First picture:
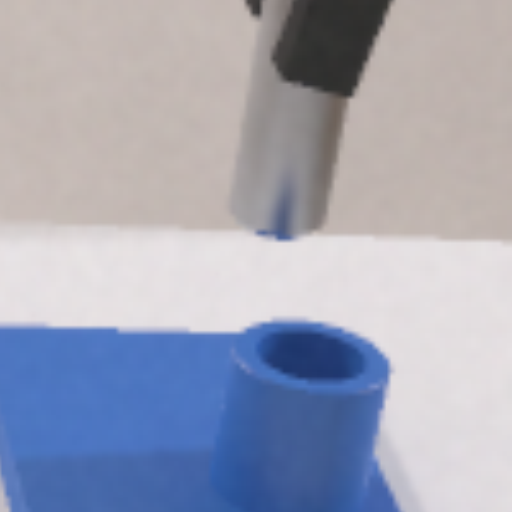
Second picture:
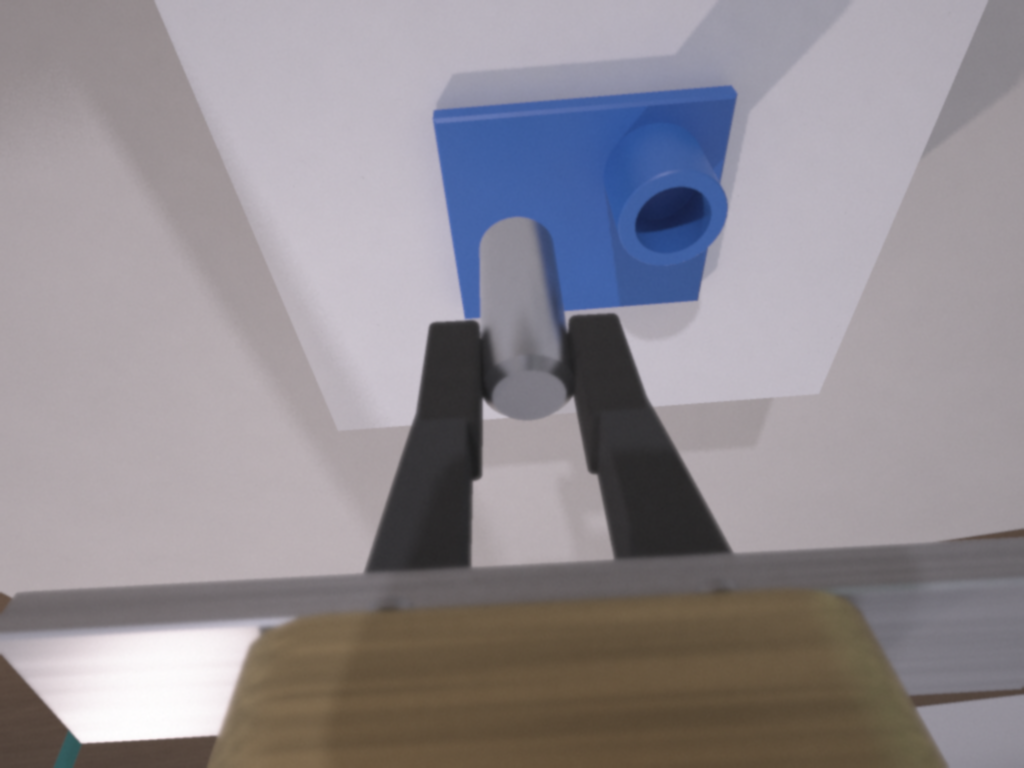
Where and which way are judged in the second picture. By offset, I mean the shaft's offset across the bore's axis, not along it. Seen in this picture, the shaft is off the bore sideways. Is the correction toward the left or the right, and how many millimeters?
Toward the right, 37.6 mm
